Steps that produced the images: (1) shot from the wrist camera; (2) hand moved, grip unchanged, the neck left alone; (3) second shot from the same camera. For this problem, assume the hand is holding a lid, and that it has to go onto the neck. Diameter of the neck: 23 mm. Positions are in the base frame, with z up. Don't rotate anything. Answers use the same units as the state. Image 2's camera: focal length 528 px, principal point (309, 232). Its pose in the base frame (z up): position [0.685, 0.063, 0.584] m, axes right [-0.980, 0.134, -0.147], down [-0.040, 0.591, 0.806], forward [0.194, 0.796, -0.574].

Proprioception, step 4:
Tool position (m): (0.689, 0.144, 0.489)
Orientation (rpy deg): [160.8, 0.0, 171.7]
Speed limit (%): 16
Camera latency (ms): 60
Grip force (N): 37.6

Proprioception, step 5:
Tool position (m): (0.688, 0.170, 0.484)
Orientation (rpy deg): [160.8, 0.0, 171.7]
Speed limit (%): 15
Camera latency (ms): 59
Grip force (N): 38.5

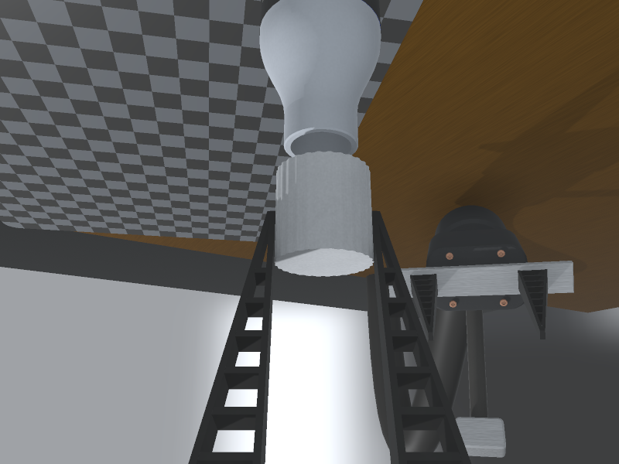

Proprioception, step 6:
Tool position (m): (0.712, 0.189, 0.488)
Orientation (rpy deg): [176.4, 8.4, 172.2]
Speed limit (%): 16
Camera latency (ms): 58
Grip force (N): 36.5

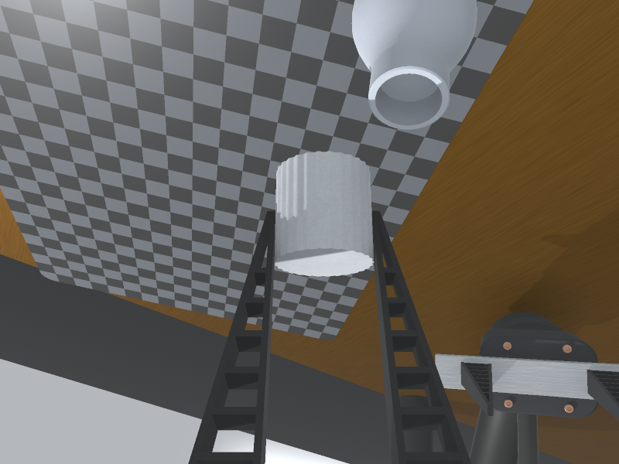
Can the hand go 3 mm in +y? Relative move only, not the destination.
(0.000, 0.003, 0.000)
